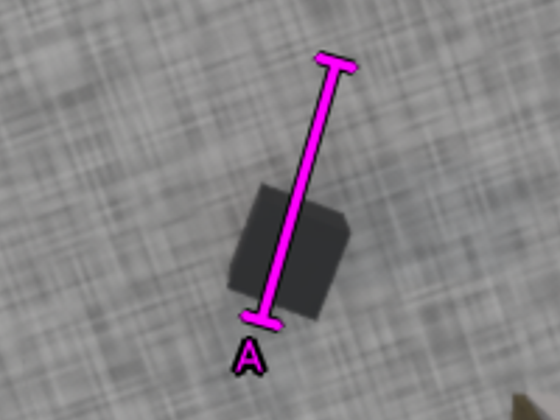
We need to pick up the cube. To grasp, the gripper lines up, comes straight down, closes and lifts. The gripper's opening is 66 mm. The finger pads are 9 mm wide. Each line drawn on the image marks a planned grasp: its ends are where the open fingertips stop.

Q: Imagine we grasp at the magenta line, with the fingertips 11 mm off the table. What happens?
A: It's held firmly, and lifts cleanly.
